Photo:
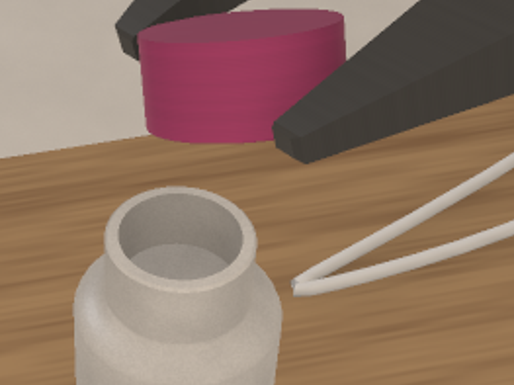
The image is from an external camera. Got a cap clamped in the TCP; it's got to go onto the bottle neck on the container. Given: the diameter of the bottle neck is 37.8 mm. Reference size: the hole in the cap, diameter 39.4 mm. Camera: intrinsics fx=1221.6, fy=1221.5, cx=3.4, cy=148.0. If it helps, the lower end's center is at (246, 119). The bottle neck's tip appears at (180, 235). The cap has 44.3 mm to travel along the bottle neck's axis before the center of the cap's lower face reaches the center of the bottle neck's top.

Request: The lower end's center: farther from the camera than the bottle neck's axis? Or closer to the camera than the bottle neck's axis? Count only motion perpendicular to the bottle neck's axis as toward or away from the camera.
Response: Closer
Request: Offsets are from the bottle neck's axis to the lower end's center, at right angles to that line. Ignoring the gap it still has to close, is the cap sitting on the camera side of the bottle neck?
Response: Yes
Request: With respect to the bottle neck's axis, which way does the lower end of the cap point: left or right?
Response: Right
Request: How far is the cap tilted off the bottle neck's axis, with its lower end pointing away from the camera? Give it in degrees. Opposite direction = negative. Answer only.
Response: -26
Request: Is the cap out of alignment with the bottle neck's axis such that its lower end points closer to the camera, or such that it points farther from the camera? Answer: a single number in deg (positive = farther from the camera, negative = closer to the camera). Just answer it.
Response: -26
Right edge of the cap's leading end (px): (348, 112)
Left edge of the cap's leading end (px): (146, 127)
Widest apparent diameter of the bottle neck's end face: 146 px
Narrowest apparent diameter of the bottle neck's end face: 101 px
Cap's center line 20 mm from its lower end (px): (239, 29)
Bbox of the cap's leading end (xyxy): [146, 98, 348, 144]
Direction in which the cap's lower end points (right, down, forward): [0.12, 0.97, 0.22]
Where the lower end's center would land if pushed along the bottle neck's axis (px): (233, 261)
